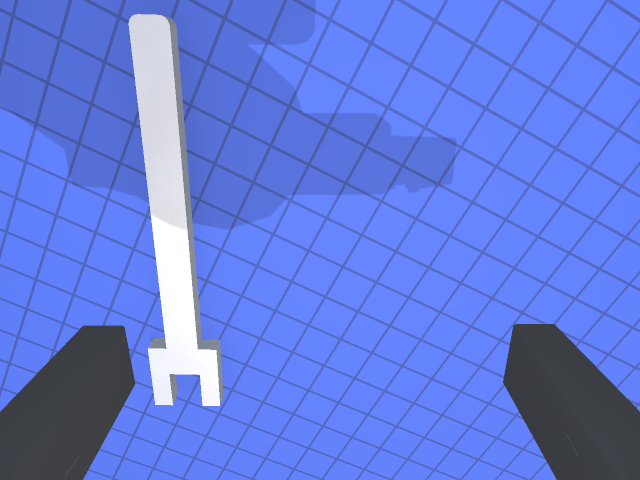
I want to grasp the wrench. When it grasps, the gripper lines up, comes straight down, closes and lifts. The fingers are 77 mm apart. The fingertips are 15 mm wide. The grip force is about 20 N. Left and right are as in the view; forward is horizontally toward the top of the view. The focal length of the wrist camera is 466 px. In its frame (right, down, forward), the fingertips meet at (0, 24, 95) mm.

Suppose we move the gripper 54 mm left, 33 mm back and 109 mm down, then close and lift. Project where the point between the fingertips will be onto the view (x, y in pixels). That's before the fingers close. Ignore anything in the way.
(198, 267)

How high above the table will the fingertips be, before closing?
13 mm

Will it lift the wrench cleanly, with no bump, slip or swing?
No

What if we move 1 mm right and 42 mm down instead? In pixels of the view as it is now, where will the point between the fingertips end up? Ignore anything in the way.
(322, 265)

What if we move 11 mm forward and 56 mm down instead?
(318, 212)
